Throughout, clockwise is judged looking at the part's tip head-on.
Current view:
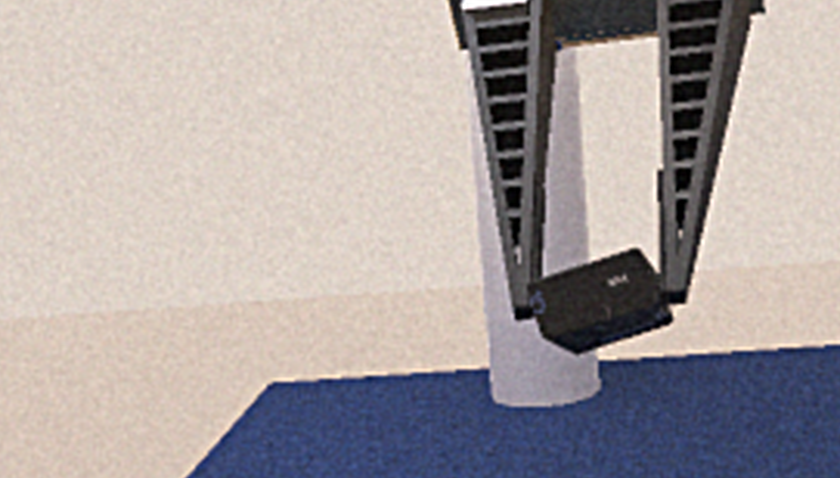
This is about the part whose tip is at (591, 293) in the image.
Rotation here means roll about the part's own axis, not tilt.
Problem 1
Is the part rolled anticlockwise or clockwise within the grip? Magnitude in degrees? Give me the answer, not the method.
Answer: anticlockwise, 12°
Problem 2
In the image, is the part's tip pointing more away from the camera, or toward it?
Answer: toward
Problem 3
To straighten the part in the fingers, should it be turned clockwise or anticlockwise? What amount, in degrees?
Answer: clockwise, 12°
